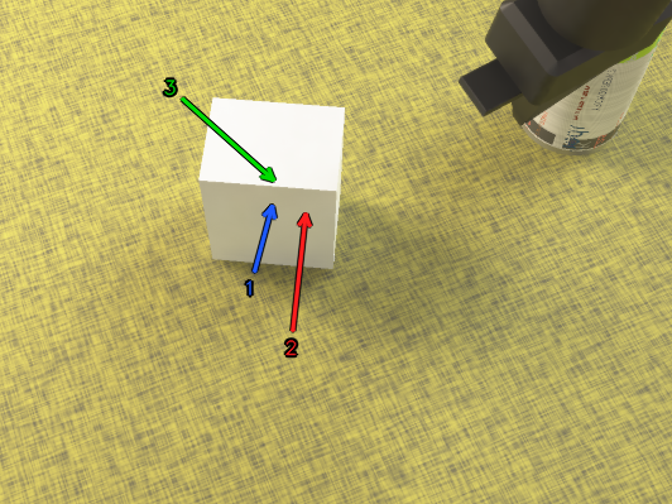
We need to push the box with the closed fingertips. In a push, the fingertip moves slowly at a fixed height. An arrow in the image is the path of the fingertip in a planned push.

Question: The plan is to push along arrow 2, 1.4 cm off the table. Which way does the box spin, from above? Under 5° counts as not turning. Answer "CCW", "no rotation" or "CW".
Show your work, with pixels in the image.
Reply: The push goes from (292, 330) to (305, 214).
In the image, it goes mostly up.
The center of mass is at (275, 187). Projected to the push's height, it's at (276, 213).
The push's line passes right of the center of mass.
Pushing up, right of the center of mass, turns it counterclockwise.
Answer: CCW
